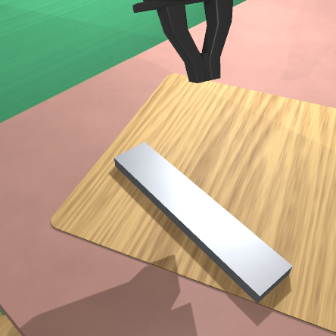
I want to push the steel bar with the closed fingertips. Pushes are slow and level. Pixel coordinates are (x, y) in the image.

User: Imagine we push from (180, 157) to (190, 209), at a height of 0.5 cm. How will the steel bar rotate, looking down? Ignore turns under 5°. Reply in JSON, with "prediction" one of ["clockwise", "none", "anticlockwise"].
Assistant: {"prediction": "anticlockwise"}
